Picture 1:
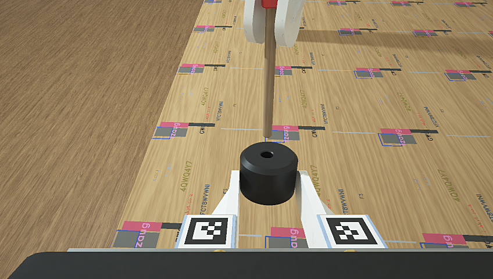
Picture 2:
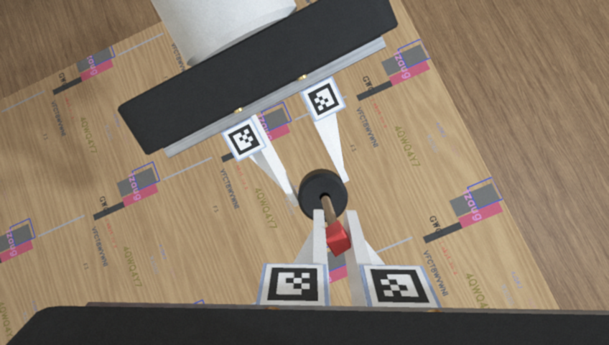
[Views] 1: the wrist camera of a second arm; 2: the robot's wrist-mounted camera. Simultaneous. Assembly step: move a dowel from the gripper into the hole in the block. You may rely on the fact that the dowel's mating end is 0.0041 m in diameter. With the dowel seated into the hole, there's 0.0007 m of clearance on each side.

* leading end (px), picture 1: [267, 136]
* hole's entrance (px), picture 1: [267, 154]
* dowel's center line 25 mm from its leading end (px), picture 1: [269, 78]
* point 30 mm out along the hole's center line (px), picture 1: [270, 90]
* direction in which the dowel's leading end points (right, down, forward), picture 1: [0.00, 0.87, 0.49]
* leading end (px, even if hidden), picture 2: [325, 199]
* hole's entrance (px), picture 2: [324, 198]
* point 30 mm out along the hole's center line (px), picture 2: [327, 213]
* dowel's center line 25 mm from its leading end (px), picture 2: [329, 213]
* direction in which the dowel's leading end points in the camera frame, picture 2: [-0.01, -0.15, 0.99]
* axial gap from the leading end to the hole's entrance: 9.9 mm
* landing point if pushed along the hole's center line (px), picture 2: [324, 195]
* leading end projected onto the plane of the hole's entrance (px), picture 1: [265, 155]

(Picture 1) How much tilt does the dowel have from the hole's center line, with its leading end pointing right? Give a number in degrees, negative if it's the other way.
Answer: 1

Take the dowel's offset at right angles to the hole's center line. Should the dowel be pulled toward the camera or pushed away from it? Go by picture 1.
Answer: pushed

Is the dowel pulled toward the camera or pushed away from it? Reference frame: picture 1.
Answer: pulled

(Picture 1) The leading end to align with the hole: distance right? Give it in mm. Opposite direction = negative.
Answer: 0.4
